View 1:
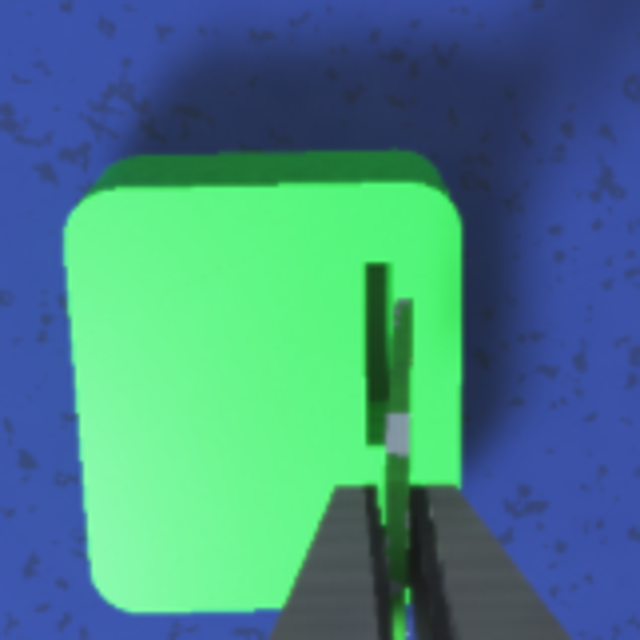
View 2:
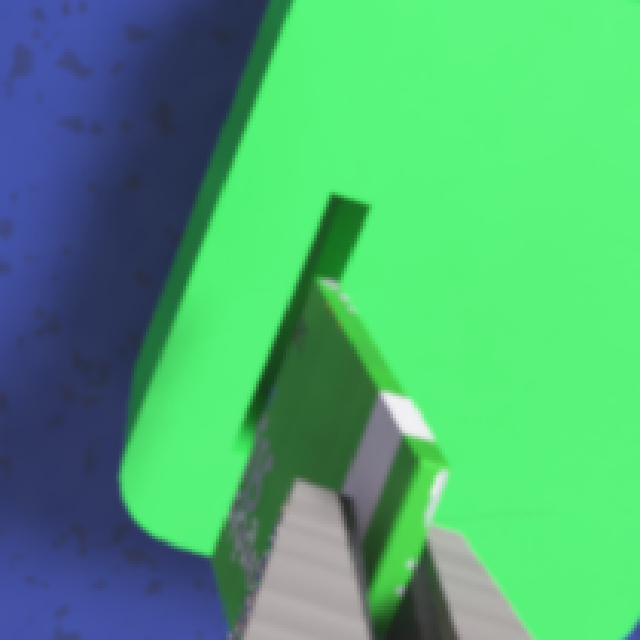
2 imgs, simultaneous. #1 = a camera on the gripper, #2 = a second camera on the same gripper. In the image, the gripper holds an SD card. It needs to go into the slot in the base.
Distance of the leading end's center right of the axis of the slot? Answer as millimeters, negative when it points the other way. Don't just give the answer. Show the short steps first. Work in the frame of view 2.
Leading end at (274, 420), slot at (299, 330)
Gap along the axis ≈ 13.2 mm
Pushed straight in, it lands at (269, 344)
Its miss has a component of 31.0 px left
Scale that way ≈ 11.52 px/mm
Offset = 31.0 / 11.52 = 2.7 mm
Final answer: -2.7
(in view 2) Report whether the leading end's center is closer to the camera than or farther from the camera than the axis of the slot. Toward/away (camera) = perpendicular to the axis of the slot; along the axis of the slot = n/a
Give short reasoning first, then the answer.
View 2: leading end at (274, 420), slot at (299, 330)
View 1: leading end at (402, 388), slot at (379, 356)
Let g be the gap along the axis, d the offset away from view 2's camera, and s the offset to the right in view 2
s ≈ -2.7 mm
In view 2 it looks 6.7 mm out along the axis: 0.44 g + 0.9 d + 0.02 s = 6.7
In view 1 it looks 4.0 mm out along the axis: 0.43 g - 0.86 d + 0.27 s = 4.0
Solving: g = 13.1 mm, d = 1.1 mm
Final answer: Farther
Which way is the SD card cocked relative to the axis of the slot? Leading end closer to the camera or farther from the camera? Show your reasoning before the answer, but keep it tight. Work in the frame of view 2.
Leading end at (274, 420)
10 mm back along its center line: (297, 478)
If it were straight, that would be at (278, 489)
The difference has a component of 8.1 px closer to the camera
At about 12.44 px/mm, that's 8.1 / 12.44 = 0.7 mm
Its back end leans asin(0.7 / 10) = 4° that way, so its leading end points farther from the camera
Final answer: Farther
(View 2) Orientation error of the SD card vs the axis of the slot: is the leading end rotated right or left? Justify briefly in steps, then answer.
Leading end at (274, 420)
10 mm back along its center line: (297, 478)
If it were straight, that would be at (278, 489)
The difference has a component of 19.7 px right
At about 13.81 px/mm, that's 19.7 / 13.81 = 1.4 mm
Its back end leans asin(1.4 / 10) = 8° that way, so its leading end points left
Final answer: Left
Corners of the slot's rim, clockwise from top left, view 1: (363, 262), (393, 262), (394, 446), (365, 447)
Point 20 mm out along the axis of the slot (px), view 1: (389, 435)
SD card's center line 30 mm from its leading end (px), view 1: (395, 579)
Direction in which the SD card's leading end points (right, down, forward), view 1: [0.08, -0.34, 0.94]
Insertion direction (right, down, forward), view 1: [-0.02, -0.23, 0.97]
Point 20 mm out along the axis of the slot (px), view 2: (311, 449)
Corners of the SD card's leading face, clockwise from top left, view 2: (314, 276), (338, 283), (235, 561), (210, 554)
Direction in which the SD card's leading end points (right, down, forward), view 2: [-0.16, -0.15, 0.98]
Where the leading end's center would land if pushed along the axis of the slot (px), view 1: (394, 341)
